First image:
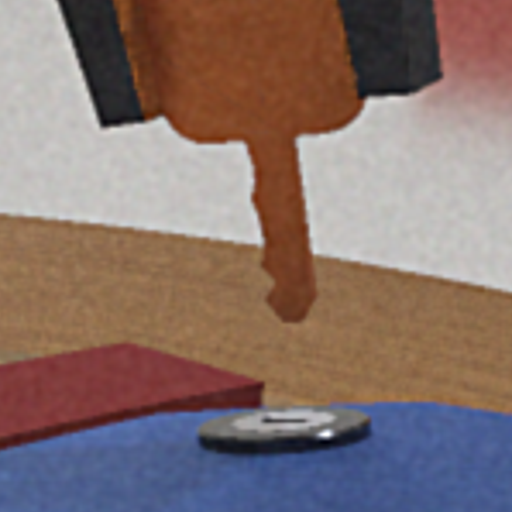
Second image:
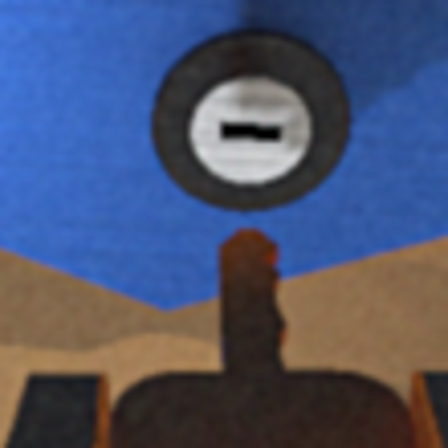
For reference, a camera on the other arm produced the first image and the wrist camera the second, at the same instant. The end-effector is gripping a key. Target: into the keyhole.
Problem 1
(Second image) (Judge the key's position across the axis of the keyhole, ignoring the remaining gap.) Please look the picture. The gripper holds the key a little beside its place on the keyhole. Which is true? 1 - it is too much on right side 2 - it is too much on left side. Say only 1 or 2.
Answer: 2
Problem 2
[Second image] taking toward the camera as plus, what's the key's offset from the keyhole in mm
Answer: -5 mm
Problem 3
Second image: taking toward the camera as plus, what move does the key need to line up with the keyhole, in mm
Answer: +5 mm
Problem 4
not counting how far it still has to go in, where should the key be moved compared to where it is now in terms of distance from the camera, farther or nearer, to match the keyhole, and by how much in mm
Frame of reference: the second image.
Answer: nearer, 5 mm
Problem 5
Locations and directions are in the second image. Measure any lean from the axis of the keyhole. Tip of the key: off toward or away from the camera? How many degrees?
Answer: Away, 2.0°
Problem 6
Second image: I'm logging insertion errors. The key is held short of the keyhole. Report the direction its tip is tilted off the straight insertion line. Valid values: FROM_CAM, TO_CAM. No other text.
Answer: FROM_CAM
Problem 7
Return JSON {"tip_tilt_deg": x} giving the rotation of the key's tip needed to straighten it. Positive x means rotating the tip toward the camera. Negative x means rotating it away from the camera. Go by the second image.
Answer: {"tip_tilt_deg": 2.0}
